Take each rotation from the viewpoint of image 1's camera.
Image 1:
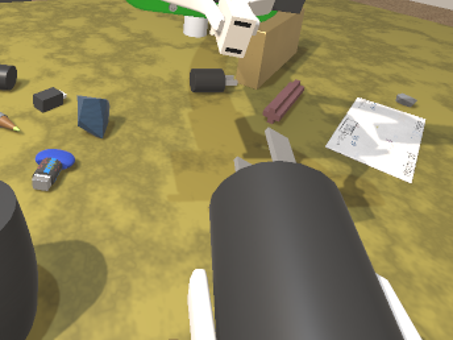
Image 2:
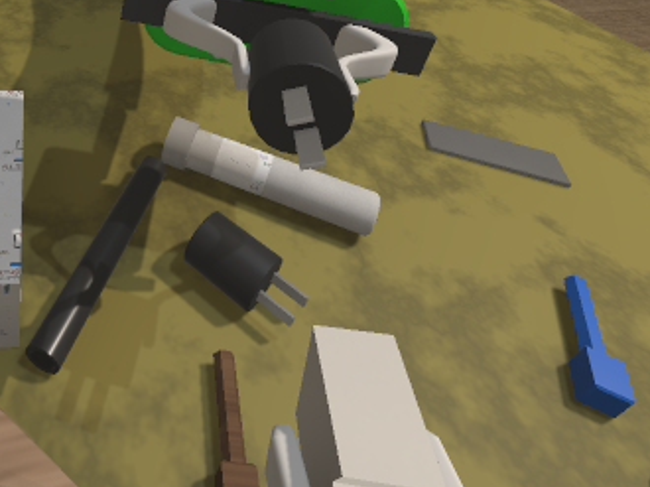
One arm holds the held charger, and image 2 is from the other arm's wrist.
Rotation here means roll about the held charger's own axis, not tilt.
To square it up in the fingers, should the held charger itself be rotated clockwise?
No
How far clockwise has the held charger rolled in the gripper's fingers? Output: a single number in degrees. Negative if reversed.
30
